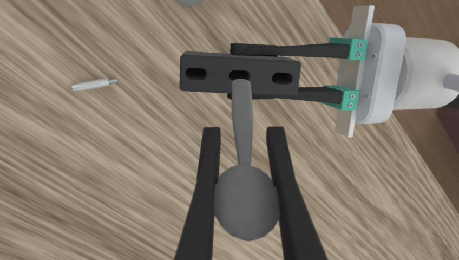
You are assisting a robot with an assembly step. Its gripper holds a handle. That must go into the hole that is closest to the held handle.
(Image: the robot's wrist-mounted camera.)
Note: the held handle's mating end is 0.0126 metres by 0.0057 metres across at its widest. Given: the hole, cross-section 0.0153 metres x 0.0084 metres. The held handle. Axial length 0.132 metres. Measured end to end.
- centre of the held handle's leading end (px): [241, 81]
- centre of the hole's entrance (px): [239, 76]
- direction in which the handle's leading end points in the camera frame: [0.01, -0.54, 0.84]
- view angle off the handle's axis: 24.5°
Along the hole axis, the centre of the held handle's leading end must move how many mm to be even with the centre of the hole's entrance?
Can't tell exactly from nearly end-on: about 7 to 33 mm. A look from the side would help.
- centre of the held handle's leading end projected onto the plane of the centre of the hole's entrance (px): [239, 78]
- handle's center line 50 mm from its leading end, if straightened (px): [250, 95]
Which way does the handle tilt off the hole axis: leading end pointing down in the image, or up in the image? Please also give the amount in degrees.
up, 16.1°
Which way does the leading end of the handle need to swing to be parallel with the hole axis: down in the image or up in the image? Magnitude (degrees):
down, 16.1°
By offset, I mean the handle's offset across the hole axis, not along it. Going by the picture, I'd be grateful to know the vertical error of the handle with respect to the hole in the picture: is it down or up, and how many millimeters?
Down, 1.8 mm
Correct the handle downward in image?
No
